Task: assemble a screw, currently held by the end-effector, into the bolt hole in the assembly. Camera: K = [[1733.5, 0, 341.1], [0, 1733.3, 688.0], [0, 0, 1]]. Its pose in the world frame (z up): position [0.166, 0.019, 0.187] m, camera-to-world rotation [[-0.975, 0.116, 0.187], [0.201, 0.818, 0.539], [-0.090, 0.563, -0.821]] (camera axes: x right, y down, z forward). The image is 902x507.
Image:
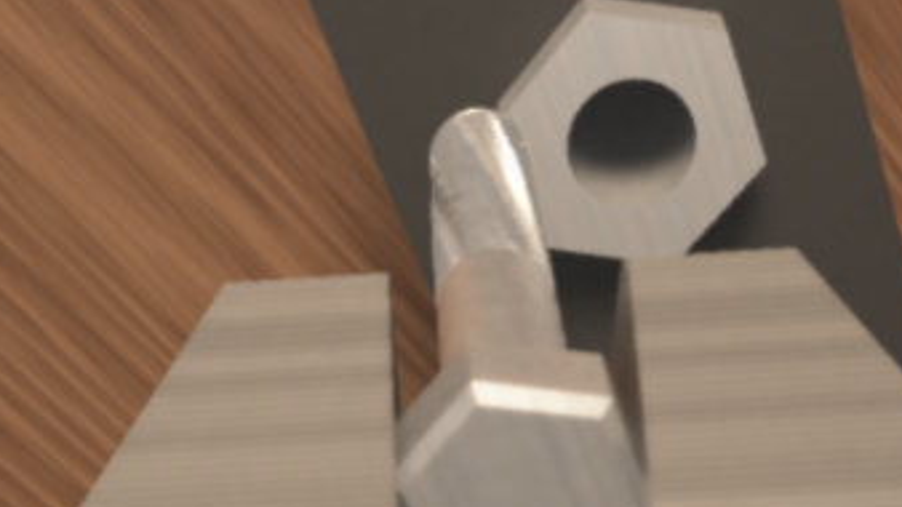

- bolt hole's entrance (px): (631, 143)
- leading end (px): (477, 155)
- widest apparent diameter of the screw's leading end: 98 px
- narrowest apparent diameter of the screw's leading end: 93 px
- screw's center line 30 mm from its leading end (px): (509, 411)
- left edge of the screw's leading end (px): (429, 160)
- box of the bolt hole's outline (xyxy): [567, 78, 696, 206]
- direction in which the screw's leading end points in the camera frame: [0.03, -0.56, 0.83]
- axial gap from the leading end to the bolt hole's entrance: 1 mm
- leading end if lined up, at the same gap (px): (632, 151)
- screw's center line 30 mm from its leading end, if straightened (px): (456, 414)
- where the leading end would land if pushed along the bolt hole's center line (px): (478, 148)

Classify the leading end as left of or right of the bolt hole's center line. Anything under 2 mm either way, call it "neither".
left

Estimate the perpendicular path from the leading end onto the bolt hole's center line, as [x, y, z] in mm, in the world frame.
[-7.6, 1.1, 0.0]

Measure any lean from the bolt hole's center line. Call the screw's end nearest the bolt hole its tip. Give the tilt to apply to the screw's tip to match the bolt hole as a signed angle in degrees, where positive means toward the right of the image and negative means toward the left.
+4°

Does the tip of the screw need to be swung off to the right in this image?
Yes.

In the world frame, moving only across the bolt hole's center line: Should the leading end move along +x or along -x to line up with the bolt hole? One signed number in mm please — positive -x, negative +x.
8

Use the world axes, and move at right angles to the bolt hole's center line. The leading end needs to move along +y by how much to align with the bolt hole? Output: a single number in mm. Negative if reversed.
1

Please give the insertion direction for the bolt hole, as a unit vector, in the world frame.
[0.00, 0.00, -1.00]
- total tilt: 4°
